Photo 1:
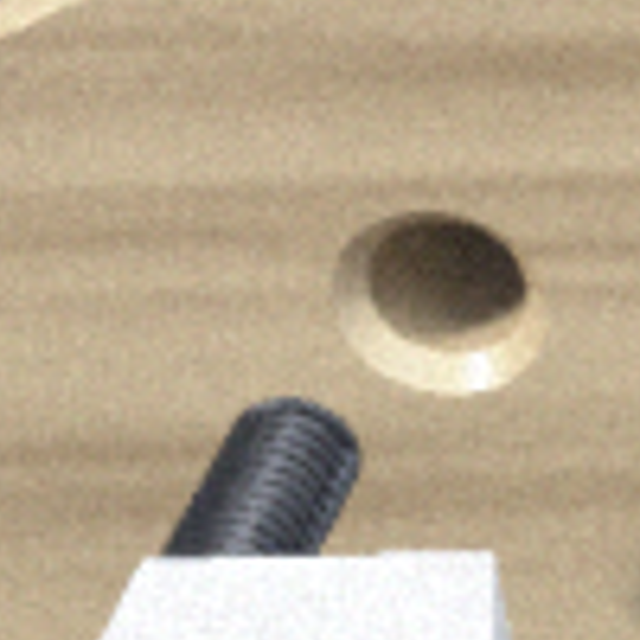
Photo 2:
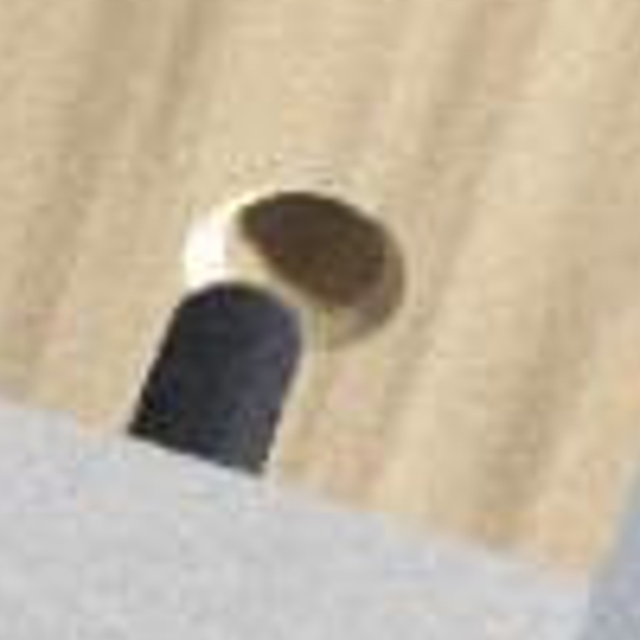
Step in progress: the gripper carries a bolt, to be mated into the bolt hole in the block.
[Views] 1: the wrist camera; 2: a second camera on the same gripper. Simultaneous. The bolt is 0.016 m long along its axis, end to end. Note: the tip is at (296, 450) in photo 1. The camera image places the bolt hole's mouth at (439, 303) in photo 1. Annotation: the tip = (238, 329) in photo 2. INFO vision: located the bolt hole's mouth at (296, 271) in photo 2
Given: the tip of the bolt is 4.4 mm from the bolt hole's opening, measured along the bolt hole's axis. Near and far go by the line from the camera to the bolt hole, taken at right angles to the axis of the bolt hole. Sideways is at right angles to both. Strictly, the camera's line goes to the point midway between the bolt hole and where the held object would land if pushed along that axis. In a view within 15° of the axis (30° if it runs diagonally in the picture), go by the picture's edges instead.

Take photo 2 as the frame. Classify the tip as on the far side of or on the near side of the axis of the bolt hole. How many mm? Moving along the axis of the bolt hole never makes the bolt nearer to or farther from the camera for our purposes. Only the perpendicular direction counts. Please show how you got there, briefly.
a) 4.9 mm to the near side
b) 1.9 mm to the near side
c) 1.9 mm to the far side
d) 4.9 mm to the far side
Photo 2: tip at (238, 329), bolt hole at (296, 271)
Photo 1: tip at (296, 450), bolt hole at (439, 303)
Let g be the gap along the axis, d the offset away from photo 2's camera, and s the offset to the right in photo 2
s ≈ -0.8 mm
In photo 2 it looks 1.5 mm out along the axis: 0.67 g + 0.74 d = 1.5
In photo 1 it looks 4.0 mm out along the axis: 0.61 g - 0.4 d - 0.68 s = 4.0
Solving: g = 4.4 mm, d = -1.9 mm
Answer: b
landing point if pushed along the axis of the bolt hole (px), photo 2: (285, 199)
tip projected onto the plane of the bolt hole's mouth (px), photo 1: (358, 333)
